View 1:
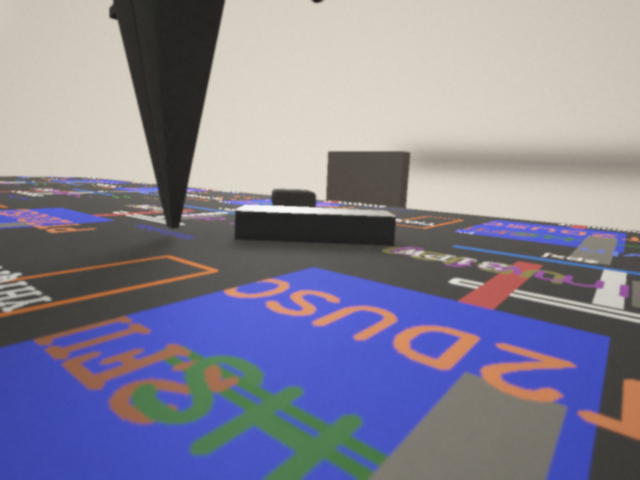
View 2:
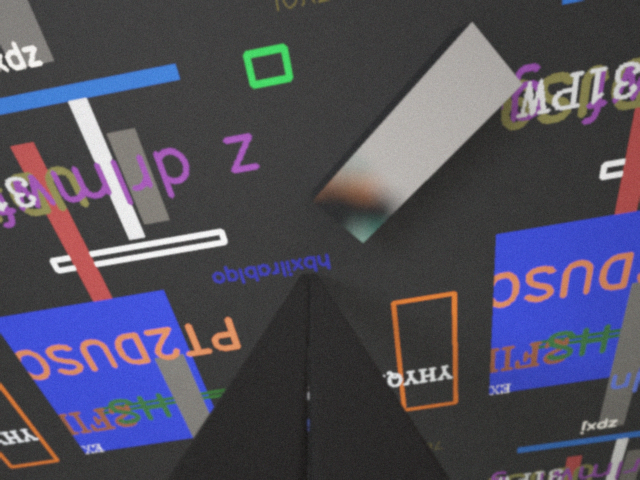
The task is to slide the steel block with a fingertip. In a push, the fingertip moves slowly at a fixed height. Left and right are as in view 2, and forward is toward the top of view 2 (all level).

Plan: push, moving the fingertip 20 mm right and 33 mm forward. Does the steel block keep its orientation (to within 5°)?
Yes

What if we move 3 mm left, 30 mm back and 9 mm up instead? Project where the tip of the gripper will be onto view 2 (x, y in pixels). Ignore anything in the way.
(304, 339)

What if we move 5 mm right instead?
(319, 276)

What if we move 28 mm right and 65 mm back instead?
(360, 376)

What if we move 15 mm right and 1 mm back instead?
(340, 278)

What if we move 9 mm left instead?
(291, 276)
